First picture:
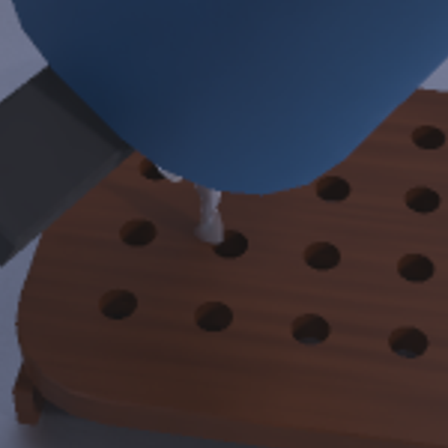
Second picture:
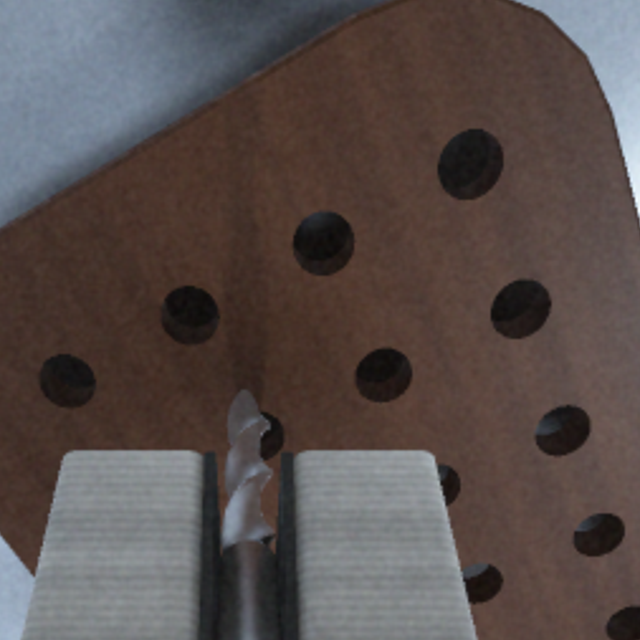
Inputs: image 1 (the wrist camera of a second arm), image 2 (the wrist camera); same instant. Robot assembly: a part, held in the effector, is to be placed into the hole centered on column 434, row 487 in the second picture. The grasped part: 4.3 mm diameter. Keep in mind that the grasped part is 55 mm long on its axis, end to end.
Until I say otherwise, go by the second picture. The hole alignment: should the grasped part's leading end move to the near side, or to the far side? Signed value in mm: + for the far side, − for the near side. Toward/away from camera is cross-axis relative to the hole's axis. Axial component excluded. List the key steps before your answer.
The second picture: leading end at (248,408), hole at (434,487)
The first picture: leading end at (209,237), hole at (332,188)
Let g be the gap along the axis, d the offset away from the second picture's camera, and s the offset to the right in the second picture
s ≈ -17.4 mm
In the second picture it looks -14.4 mm out along the axis: 0.5 g + 0.85 d + 0.15 s = -14.4
In the first picture it looks -9.0 mm out along the axis: 0.69 g - 0.21 d + 0.69 s = -9.0
Solving: g = 0.1 mm, d = -13.9 mm
Answer: 13.9

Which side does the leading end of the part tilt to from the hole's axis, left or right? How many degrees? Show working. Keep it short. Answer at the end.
Leading end at (248,408)
30 mm back along its center line: (248,562)
If it were straight, that would be at (248,566)
The difference has a component of 1.6 px right
At about 13.3 px/mm, that's 1.6 / 13.3 = 0.1 mm
Its rear end leans asin(0.1 / 30) = 0° that way
Answer: 0°

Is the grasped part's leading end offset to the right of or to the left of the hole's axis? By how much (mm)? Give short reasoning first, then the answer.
Leading end at (248,408), hole at (434,487)
Gap along the axis ≈ 0.2 mm
Pushed straight in, it lands at (248,407)
Its miss has a component of 165.5 px left
Scale that way ≈ 9.51 px/mm
Offset = 165.5 / 9.51 = 17.4 mm
Answer: Left, 17.4 mm
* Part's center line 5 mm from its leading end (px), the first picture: (208,215)
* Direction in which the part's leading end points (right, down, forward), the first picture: [-0.01, 0.73, 0.69]
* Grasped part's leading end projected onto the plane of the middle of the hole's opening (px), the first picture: (209,238)

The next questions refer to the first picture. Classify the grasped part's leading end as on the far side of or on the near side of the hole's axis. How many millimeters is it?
Near side, 11.5 mm

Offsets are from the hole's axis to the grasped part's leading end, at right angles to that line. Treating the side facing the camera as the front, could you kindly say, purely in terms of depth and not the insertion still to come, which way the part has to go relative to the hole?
Toward the back

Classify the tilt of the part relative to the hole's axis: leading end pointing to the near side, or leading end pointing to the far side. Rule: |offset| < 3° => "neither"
neither
